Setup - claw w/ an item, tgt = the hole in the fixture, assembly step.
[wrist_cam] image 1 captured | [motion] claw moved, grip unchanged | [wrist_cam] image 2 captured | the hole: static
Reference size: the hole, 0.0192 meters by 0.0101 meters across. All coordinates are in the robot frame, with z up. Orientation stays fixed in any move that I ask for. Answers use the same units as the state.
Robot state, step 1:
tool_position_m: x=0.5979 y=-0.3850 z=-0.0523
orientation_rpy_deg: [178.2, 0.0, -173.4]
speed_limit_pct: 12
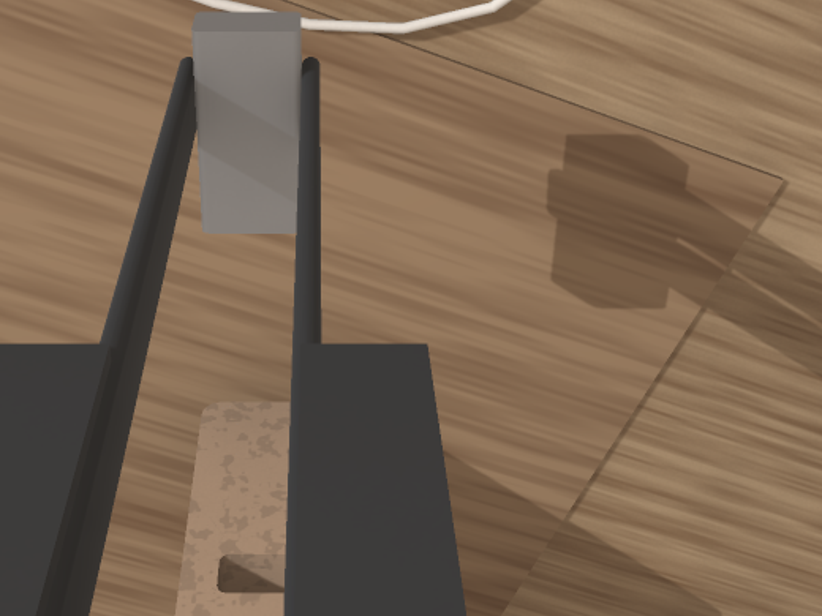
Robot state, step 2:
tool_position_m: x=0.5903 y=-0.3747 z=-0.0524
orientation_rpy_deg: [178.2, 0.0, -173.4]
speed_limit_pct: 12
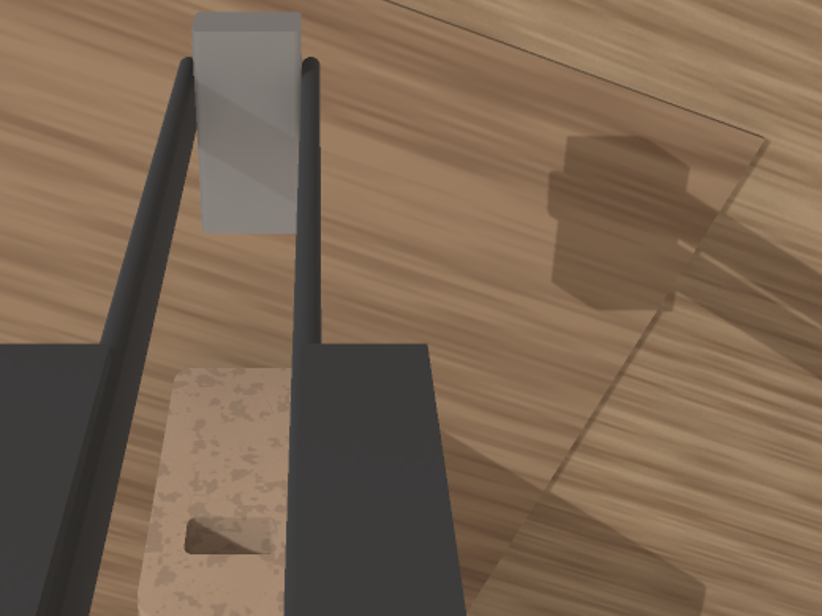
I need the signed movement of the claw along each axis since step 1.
x=-0.0076 y=0.0103 z=-0.0001

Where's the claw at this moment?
x=0.5903 y=-0.3747 z=-0.0524

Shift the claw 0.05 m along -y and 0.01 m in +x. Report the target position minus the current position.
x=0.0100 y=-0.0500 z=0.0000
